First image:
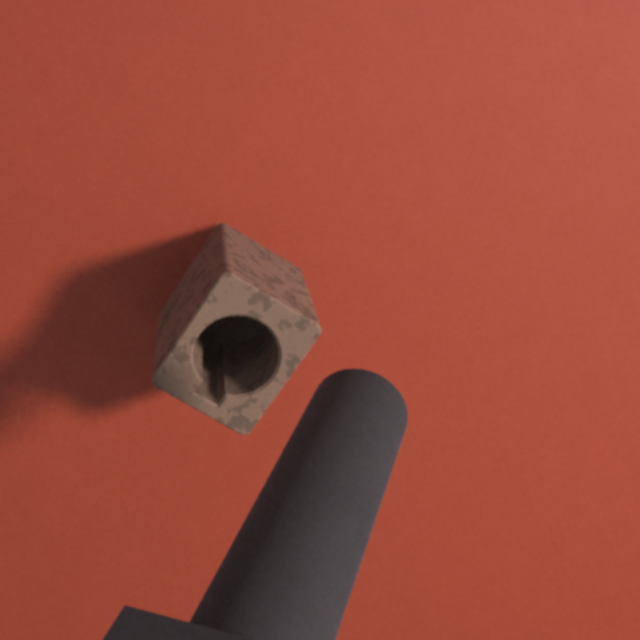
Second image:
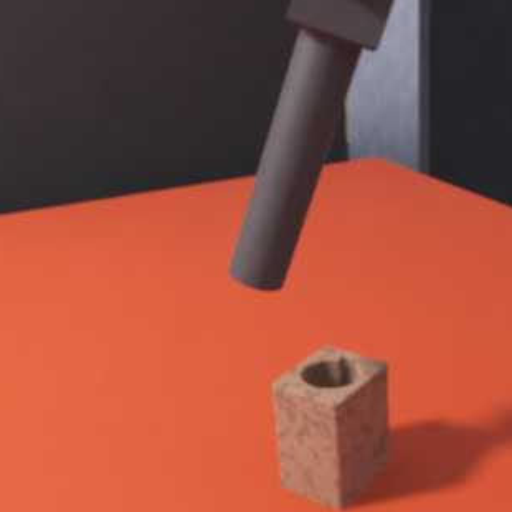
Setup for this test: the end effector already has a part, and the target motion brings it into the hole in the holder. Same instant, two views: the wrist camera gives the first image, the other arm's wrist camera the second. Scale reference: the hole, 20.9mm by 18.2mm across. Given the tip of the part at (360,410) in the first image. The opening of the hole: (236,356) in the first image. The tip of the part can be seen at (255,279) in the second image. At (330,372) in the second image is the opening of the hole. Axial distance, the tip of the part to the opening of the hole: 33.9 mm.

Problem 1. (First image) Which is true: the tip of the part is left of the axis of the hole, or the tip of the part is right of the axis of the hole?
Right
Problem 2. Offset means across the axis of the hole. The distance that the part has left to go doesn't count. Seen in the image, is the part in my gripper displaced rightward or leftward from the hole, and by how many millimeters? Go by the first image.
Rightward, 20.8 mm
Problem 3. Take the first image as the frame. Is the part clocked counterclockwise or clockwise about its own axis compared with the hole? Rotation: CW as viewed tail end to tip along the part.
Counterclockwise
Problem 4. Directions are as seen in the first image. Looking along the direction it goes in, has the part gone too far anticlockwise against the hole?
Yes
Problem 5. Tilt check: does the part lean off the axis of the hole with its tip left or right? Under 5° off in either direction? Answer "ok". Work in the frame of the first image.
Right
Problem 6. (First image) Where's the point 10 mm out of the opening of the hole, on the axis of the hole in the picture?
(238,376)
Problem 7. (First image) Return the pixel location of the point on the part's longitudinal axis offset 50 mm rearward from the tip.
(279,593)
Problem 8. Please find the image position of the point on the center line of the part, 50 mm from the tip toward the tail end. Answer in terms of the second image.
(308,112)
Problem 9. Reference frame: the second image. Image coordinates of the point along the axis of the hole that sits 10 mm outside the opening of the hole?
(329,344)
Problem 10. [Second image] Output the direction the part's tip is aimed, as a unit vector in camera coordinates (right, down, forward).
[-0.30, 0.89, 0.35]
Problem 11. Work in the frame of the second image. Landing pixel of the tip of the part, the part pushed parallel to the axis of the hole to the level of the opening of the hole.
(264,380)
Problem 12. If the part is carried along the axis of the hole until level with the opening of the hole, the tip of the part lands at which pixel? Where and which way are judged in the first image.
(333,336)
